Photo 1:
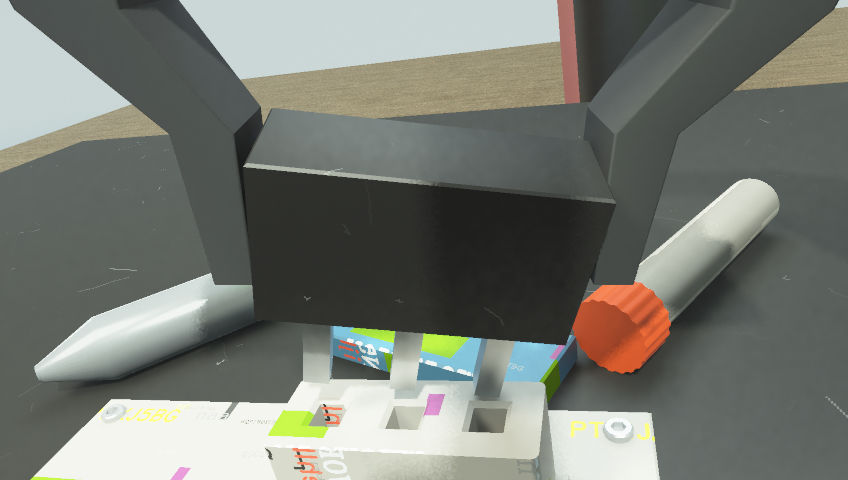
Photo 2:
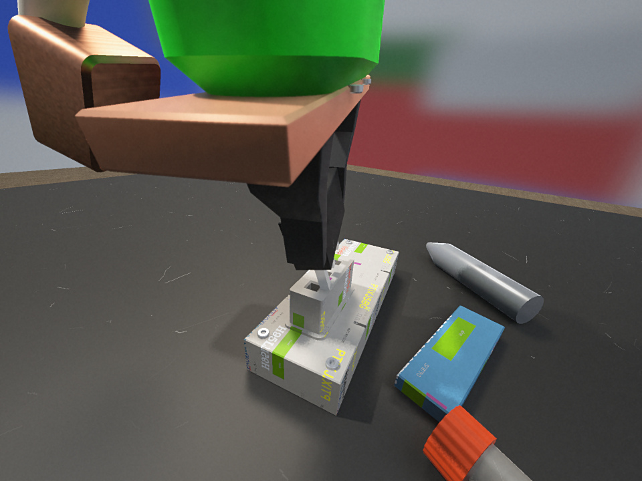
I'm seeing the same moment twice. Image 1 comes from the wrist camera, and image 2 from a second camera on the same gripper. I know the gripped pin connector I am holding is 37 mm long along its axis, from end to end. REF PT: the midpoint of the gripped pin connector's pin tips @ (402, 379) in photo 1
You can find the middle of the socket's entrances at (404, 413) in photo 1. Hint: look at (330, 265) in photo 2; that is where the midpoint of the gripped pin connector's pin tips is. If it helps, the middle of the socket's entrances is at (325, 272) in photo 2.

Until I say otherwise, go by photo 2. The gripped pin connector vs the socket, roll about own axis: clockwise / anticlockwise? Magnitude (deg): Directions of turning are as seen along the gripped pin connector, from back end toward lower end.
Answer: Anticlockwise, 13 degrees
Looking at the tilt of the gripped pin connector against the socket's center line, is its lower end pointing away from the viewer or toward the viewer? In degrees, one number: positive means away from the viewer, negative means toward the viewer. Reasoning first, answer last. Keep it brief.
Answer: Lower end at (330, 265)
10 mm back along its center line: (326, 248)
If it were straight, that would be at (332, 245)
The difference has a component of 2.5 px toward the viewer
At about 1.04 px/mm, that's 2.5 / 1.04 = 2.4 mm
Its back end leans asin(2.4 / 10) = 14° that way, so its lower end points away from the viewer
Answer: +14
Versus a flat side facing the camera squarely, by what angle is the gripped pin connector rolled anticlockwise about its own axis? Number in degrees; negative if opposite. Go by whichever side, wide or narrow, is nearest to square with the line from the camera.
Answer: -20
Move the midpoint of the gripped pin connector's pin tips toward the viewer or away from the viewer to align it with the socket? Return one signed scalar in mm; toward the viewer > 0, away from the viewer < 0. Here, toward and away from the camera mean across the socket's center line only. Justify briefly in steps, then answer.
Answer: Photo 2: lower end at (330, 265), socket at (325, 272)
Photo 1: lower end at (402, 379), socket at (404, 413)
Let g be the gap along the axis, d the offset away from photo 2's camera, and s the offset to the right in photo 2
s ≈ 2.0 mm
In photo 2 it looks 3.3 mm out along the axis: 0.85 g + 0.53 d - 0.01 s = 3.3
In photo 1 it looks 0.9 mm across the axis (right is positive): -1.0 d + 0.05 s = 0.9
Solving: g = 4.4 mm, d = -0.8 mm
Answer: -0.8
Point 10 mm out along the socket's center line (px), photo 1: (390, 356)
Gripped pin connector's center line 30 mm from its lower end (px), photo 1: (425, 205)
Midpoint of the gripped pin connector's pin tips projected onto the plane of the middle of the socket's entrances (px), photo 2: (330, 273)
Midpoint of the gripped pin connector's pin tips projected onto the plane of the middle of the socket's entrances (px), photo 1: (408, 403)
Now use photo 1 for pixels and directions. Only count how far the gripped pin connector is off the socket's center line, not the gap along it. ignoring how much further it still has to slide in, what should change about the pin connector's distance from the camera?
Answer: make it closer
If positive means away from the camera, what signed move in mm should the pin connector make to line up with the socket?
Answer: -2.0 mm
